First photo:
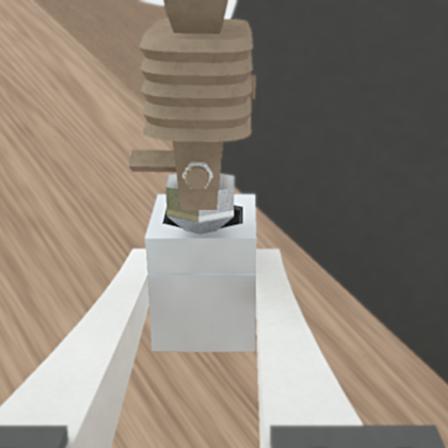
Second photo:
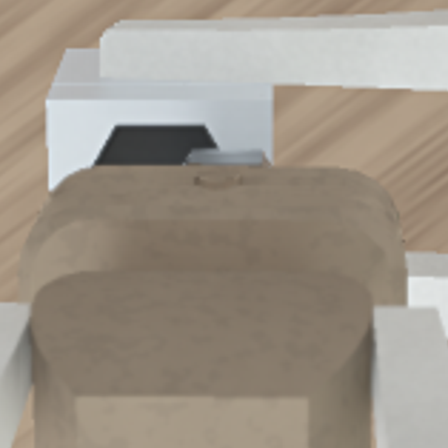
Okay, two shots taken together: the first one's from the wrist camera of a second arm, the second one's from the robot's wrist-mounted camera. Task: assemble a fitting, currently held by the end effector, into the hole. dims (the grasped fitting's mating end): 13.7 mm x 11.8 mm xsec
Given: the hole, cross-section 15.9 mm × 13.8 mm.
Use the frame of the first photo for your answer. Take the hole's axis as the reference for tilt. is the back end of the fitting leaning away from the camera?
yes
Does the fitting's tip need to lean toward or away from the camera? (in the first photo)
It needs to lean away from the camera.
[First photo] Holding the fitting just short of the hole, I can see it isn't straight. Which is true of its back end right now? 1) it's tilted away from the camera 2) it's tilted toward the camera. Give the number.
1
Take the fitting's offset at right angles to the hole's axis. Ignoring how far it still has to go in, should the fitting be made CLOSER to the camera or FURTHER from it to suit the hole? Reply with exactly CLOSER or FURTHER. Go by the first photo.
FURTHER
